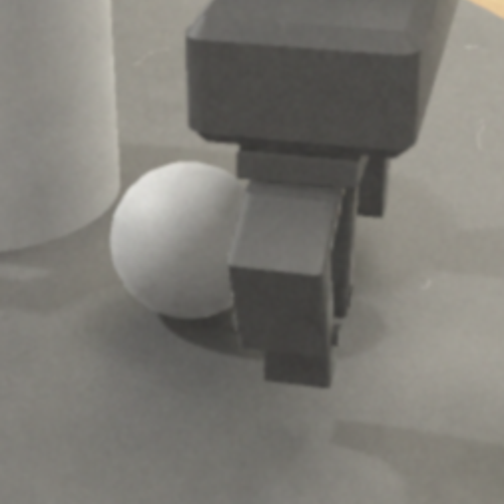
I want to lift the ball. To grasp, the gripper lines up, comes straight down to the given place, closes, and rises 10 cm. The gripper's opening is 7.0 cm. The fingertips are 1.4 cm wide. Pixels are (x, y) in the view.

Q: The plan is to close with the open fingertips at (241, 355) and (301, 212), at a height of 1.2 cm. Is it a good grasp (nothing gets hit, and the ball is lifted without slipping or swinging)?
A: No.
